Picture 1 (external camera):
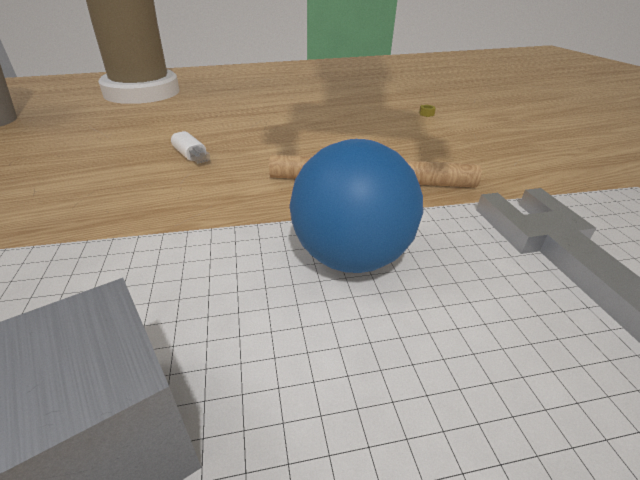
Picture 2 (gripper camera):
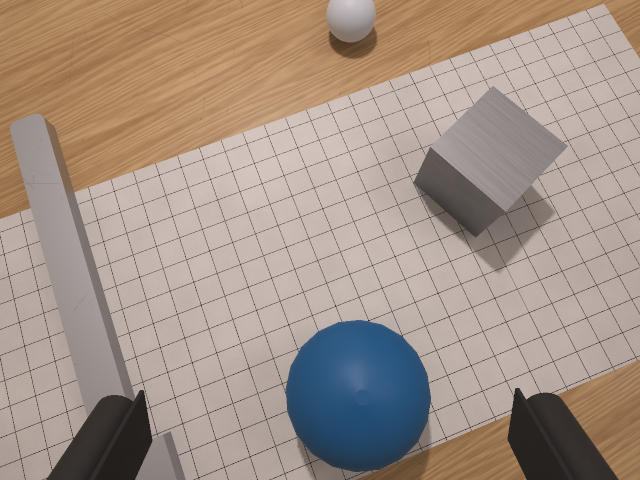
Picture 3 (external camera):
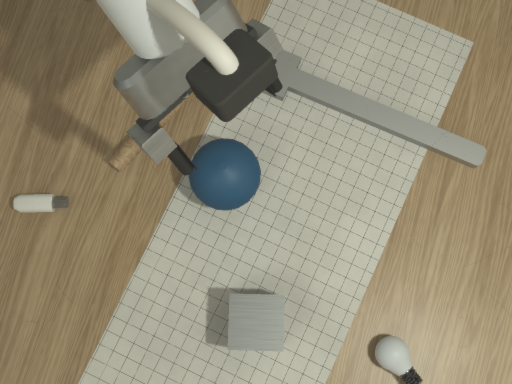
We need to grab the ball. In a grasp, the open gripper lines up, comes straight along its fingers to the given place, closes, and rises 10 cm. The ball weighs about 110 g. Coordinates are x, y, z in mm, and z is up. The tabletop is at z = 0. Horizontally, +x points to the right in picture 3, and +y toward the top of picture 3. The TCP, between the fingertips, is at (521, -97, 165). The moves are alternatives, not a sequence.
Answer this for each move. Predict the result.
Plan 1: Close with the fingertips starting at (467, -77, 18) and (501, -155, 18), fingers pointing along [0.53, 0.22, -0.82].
It slips out as the fingers close.
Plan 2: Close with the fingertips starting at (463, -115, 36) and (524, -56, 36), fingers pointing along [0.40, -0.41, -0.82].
It slips out of the fingers as they lift.
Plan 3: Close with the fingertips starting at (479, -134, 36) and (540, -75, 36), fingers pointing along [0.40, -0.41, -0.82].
It's held firmly, and lifts cleanly.
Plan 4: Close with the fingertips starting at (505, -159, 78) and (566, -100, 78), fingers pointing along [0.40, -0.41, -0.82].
The fingers miss it, and close on air.
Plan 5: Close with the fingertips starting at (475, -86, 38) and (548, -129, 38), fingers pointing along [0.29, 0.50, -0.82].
It's held firmly, and lifts cleanly.
